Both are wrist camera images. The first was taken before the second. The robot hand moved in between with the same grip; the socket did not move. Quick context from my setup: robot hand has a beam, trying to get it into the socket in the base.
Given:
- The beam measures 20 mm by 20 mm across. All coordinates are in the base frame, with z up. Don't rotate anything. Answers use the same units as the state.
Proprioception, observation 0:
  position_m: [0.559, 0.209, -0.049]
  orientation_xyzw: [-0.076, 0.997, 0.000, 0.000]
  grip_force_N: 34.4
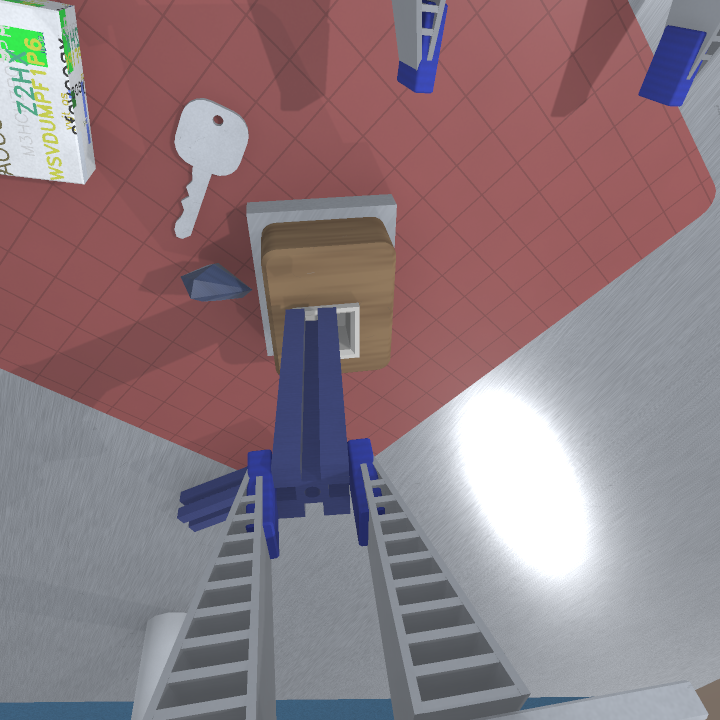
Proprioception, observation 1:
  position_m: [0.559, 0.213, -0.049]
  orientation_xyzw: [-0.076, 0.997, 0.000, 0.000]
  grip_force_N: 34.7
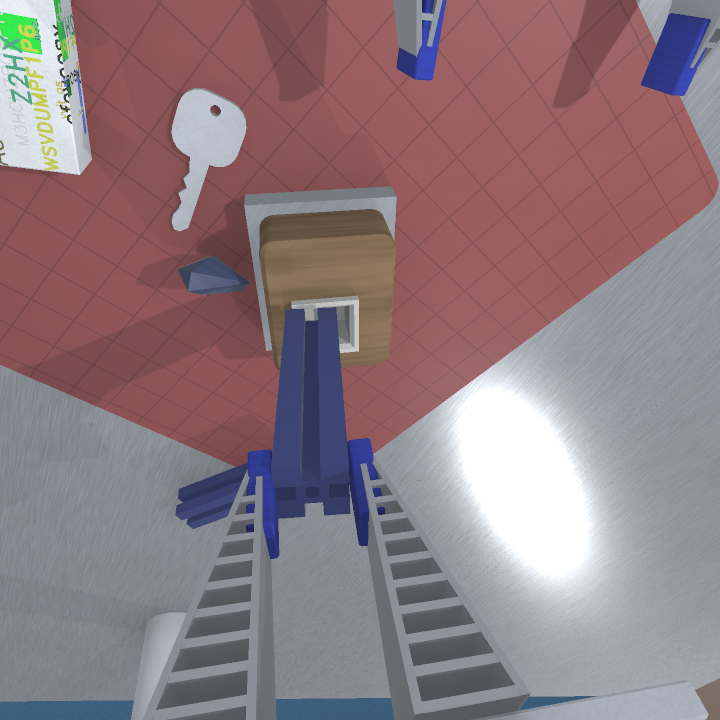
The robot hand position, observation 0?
[0.559, 0.209, -0.049]

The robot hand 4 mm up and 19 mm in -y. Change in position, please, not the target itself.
[0.000, -0.019, 0.004]
